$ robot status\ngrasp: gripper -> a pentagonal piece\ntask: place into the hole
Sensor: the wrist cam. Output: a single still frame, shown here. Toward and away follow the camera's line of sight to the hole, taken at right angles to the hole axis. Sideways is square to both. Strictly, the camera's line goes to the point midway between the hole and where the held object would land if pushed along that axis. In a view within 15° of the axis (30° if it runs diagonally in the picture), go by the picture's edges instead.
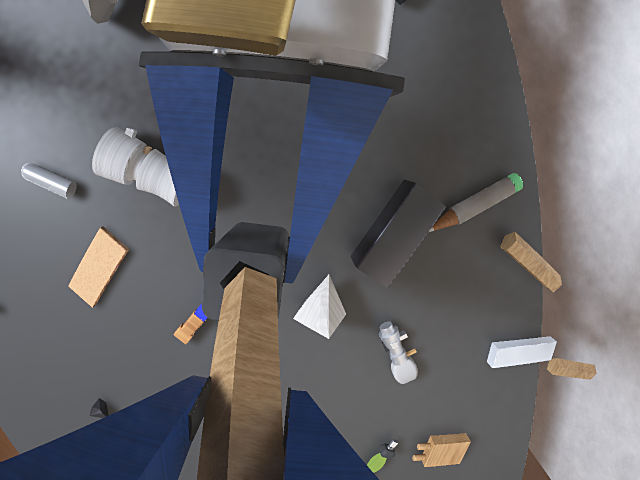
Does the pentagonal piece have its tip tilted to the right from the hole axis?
No
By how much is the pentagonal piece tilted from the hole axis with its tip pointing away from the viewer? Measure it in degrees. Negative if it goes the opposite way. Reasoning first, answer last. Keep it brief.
Tip at (252, 290)
50 mm back along its center line: (246, 405)
If it were straight, that would be at (226, 365)
The difference has a component of 35.1 px away from the viewer
At about 3.39 px/mm, that's 35.1 / 3.39 = 10.4 mm
Its back end leans asin(10.4 / 50) = 12° that way, so its tip points toward the viewer
Answer: -12
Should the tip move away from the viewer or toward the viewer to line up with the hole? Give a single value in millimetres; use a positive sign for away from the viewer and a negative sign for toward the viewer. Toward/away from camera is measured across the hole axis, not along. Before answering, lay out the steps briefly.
Tip at (252, 290), hole at (245, 286)
Gap along the axis ≈ 8.9 mm
Pushed straight in, it lands at (255, 282)
Its miss has a component of 7.2 px toward the viewer
Scale that way ≈ 2.51 px/mm
Offset = 7.2 / 2.51 = 2.9 mm
Answer: 2.9
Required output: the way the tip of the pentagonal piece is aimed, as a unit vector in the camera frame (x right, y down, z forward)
[-0.12, -0.44, 0.89]
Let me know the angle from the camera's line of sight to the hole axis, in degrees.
21
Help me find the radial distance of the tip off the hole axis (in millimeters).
4.0
